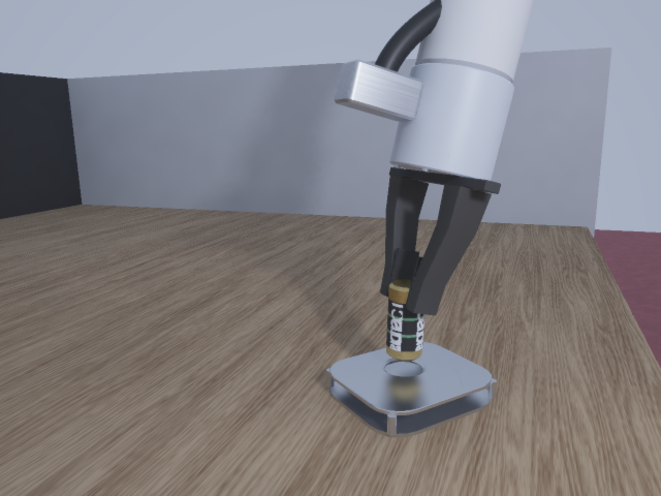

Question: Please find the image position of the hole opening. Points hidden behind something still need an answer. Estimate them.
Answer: (403, 366)
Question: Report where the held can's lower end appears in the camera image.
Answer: (403, 354)
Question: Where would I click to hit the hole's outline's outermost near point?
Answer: (403, 375)
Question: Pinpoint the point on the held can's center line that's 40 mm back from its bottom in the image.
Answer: (407, 297)
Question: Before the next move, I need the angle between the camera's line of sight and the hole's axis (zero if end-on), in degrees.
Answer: 65.0°
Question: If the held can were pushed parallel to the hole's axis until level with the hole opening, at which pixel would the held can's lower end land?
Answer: (403, 366)
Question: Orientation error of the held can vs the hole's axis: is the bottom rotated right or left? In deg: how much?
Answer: Left, 2.0°
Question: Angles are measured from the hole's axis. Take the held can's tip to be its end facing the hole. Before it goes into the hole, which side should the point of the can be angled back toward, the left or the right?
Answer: It should be angled back toward the right.
